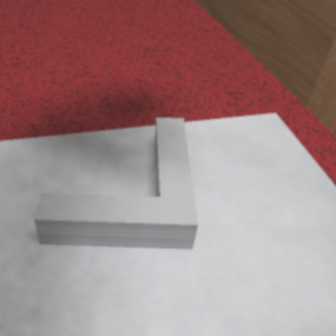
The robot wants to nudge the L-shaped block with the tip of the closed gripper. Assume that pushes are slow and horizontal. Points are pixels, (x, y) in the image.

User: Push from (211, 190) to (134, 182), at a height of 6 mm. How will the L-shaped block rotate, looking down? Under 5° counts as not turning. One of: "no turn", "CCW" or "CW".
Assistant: CCW
